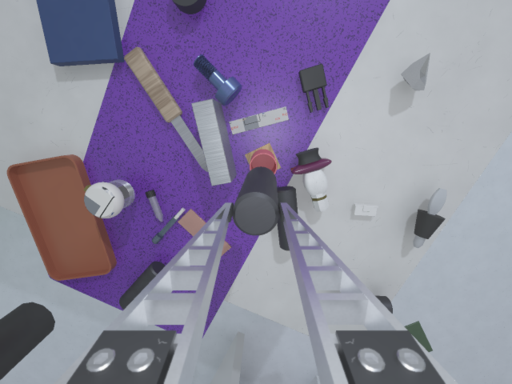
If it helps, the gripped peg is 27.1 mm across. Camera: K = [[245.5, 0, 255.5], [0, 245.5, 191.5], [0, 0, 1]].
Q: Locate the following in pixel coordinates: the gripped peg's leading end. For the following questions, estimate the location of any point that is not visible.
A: (260, 181)

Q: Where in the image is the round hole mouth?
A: (263, 166)

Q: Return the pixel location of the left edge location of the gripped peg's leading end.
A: (247, 181)

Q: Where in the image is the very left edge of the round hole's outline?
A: (250, 166)

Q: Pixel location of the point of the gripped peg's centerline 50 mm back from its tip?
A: (257, 200)

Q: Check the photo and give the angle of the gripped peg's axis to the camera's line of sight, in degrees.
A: 15°

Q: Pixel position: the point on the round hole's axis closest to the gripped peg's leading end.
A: (264, 181)

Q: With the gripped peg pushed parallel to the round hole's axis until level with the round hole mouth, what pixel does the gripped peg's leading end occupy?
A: (260, 166)

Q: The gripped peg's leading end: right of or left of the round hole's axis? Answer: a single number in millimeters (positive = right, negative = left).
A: -2.8

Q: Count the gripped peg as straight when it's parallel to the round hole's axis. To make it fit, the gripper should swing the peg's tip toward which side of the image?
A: Left

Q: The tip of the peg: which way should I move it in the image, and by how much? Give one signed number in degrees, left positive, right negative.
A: 3°
